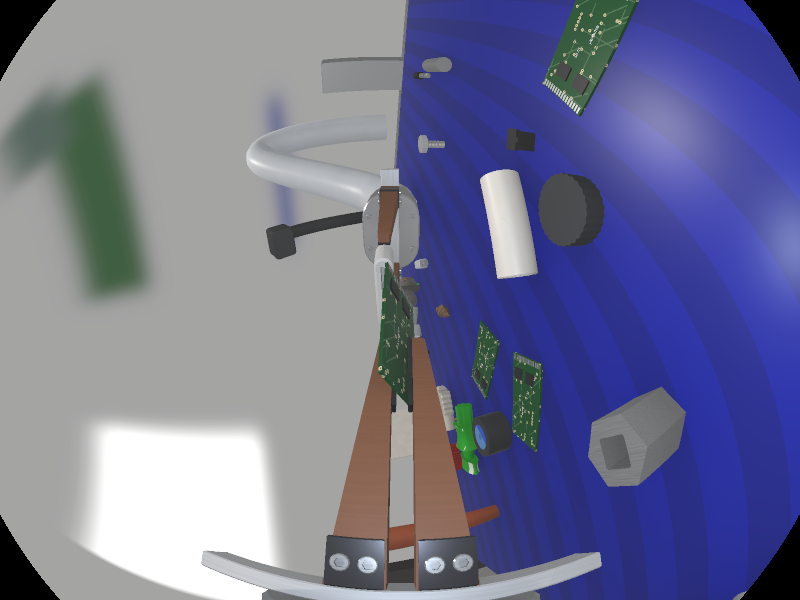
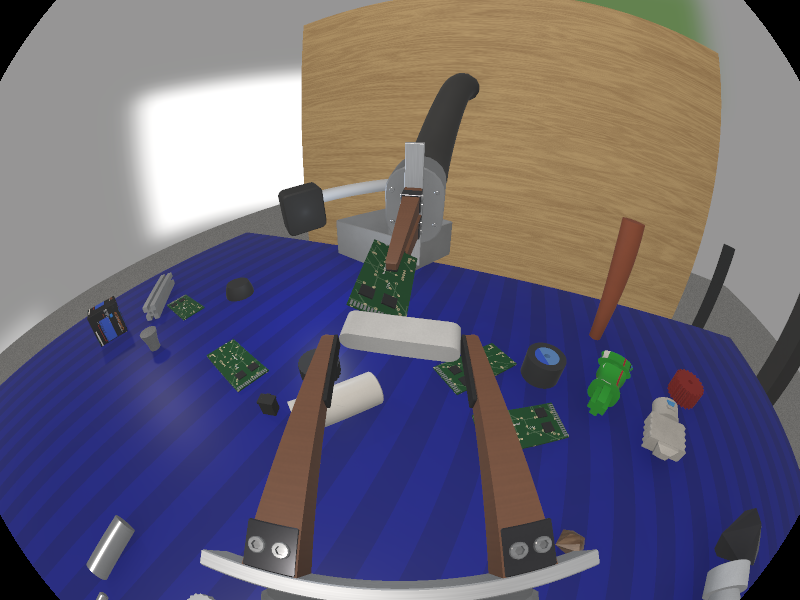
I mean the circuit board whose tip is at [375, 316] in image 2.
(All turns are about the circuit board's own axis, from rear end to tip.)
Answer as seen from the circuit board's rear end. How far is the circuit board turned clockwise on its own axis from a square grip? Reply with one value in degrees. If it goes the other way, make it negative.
-24

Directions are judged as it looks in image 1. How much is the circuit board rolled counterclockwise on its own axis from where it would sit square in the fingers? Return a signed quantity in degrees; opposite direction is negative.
24

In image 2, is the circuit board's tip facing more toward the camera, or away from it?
toward
